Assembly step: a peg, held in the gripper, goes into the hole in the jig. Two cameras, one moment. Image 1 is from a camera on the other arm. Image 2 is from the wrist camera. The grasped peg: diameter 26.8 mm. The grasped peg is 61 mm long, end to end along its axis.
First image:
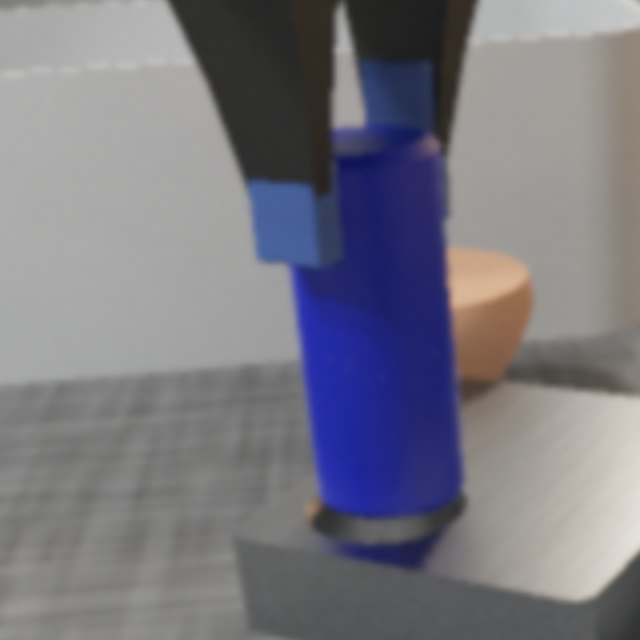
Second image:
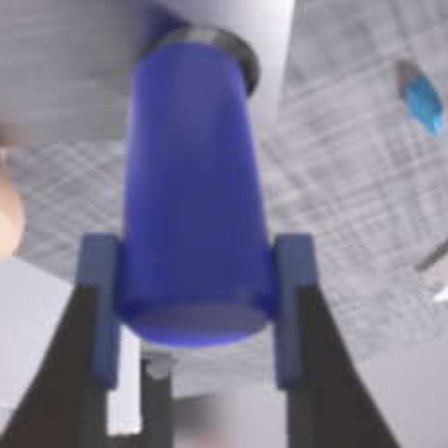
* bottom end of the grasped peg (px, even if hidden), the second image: (187,81)
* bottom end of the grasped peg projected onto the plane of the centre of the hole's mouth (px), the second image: (186,77)
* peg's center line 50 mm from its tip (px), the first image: (363,211)
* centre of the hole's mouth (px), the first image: (385,507)
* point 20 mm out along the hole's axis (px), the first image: (374,401)
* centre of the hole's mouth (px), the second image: (199,76)
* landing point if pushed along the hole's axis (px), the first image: (393,500)
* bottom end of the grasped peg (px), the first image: (393,493)
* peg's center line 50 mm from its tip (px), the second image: (196,268)
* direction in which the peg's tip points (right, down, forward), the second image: [-0.05, -0.81, 0.59]
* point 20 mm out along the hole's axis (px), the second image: (204,135)
